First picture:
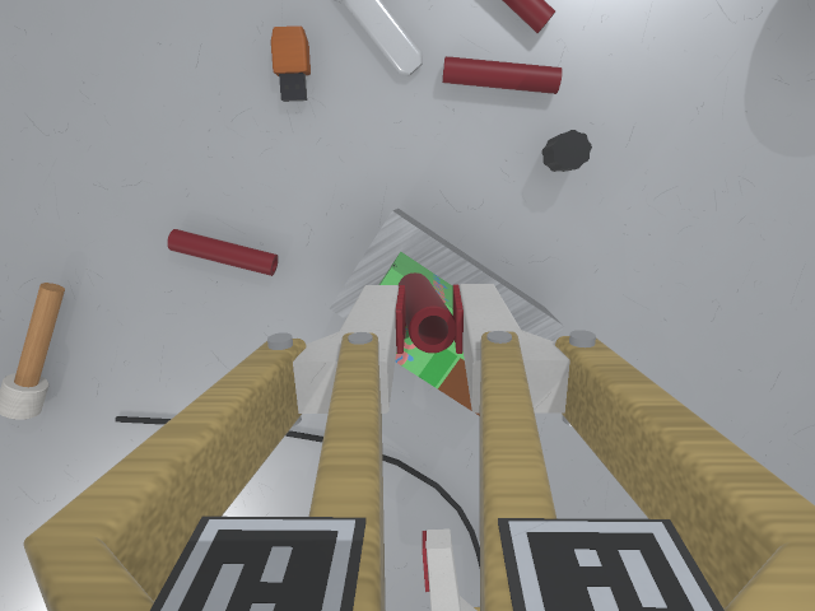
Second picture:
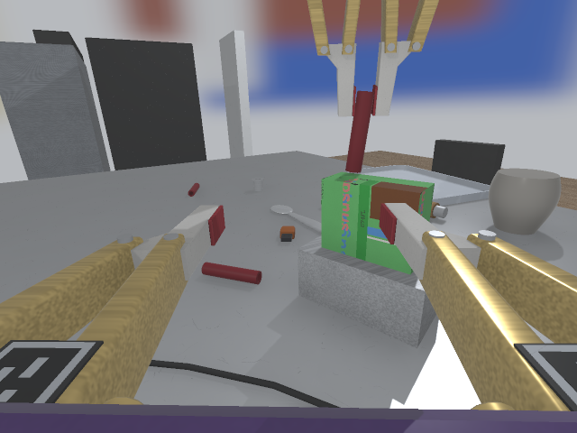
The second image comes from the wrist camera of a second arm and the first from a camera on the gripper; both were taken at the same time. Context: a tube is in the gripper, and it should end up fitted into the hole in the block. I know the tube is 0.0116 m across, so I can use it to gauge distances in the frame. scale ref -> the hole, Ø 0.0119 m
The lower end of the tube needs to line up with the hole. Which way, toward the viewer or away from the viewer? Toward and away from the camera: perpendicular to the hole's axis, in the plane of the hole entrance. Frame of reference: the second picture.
Toward
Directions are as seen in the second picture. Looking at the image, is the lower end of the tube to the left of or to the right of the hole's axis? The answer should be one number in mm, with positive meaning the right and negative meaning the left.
4
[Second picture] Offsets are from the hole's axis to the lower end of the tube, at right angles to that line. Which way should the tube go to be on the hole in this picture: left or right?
left
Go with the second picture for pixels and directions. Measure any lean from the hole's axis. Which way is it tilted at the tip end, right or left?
left
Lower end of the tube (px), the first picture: x=414, y=289
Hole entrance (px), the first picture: x=400, y=323
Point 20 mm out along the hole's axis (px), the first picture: x=396, y=338
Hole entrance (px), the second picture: x=347, y=177
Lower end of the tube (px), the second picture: x=353, y=171
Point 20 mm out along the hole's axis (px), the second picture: x=348, y=148
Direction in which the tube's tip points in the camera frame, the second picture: [-0.08, 0.93, 0.35]
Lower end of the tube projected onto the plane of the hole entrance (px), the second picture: x=353, y=173
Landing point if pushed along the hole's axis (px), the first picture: x=414, y=288
